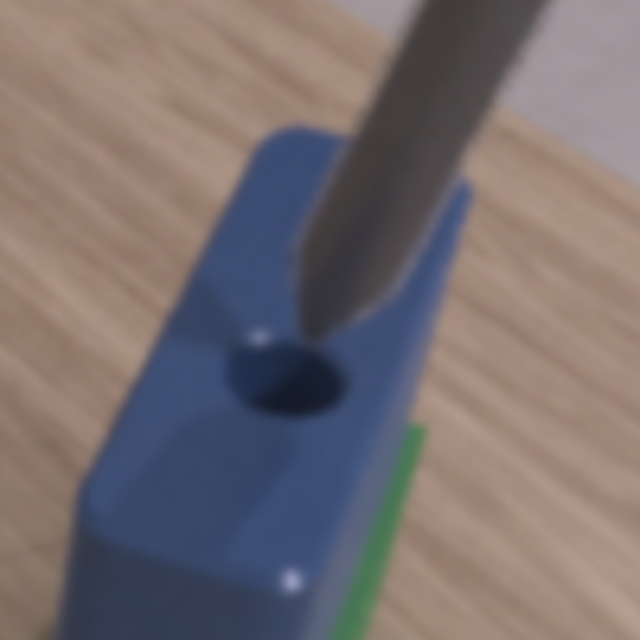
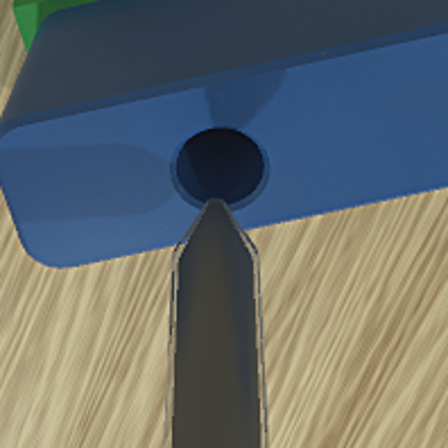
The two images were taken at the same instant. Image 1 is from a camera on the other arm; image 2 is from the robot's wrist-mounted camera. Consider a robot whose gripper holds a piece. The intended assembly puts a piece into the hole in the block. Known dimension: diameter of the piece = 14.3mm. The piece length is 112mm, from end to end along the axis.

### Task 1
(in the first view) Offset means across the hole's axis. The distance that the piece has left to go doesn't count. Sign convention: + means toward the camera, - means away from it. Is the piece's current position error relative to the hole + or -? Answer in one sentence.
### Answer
The error is +.
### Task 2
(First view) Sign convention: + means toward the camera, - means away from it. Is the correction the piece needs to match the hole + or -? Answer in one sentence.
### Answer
The correction is -.
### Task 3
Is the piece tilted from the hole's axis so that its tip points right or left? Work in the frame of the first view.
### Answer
Left
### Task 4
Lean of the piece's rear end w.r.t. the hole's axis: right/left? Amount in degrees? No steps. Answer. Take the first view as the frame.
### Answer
Right, 11°
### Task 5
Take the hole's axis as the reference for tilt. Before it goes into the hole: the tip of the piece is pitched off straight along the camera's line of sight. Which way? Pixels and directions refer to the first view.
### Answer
Away from the lens
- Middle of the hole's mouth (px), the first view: (284, 373)
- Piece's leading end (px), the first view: (308, 337)
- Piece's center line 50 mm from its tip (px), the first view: (466, 35)
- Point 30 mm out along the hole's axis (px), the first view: (326, 188)
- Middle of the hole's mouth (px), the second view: (220, 169)
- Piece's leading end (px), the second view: (215, 205)
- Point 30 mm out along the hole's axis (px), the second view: (220, 269)
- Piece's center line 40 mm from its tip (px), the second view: (216, 403)
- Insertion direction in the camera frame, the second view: [-0.04, -0.36, 0.93]
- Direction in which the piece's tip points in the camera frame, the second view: [-0.05, -0.54, 0.84]
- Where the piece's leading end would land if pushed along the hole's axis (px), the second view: (215, 182)
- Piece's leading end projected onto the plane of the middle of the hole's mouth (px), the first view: (297, 384)
